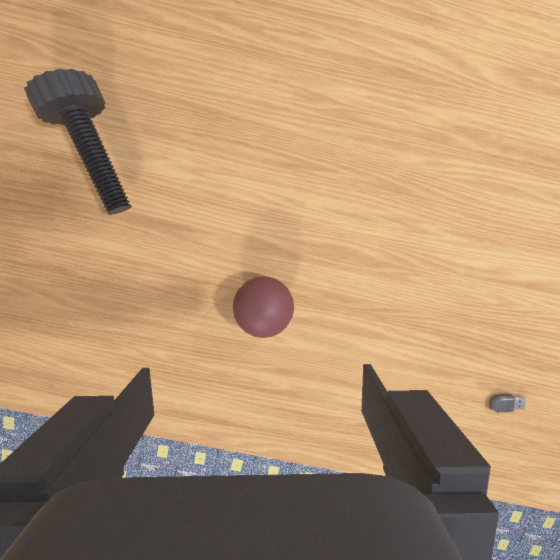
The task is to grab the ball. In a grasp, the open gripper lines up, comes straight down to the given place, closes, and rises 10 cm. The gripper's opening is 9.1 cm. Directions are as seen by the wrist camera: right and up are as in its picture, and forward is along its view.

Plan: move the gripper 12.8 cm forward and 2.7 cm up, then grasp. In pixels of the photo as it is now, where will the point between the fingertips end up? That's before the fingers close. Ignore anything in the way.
[268, 304]

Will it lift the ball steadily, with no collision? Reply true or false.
true
